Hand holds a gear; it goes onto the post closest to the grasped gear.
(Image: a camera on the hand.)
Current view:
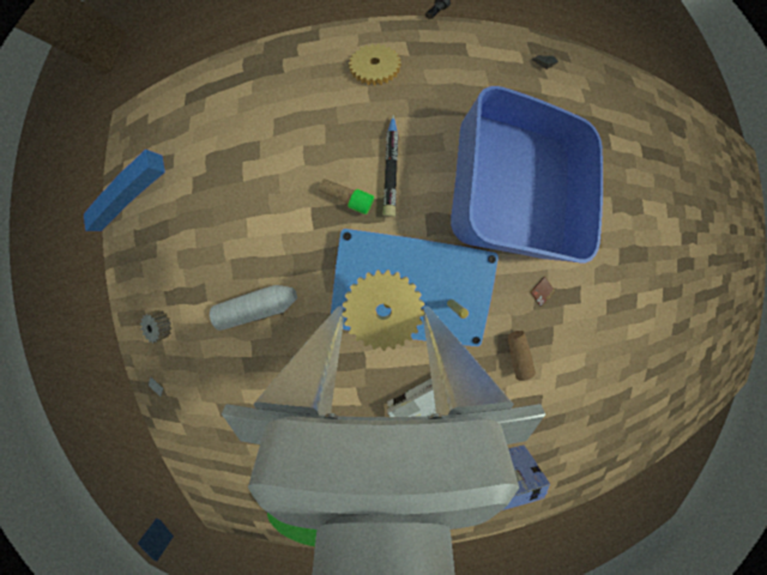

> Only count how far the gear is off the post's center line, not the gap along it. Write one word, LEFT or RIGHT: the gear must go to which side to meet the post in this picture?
RIGHT

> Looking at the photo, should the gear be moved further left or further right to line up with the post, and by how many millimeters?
Further right, 3.3 mm

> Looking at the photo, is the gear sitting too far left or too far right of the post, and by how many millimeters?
Too far left, 3.3 mm
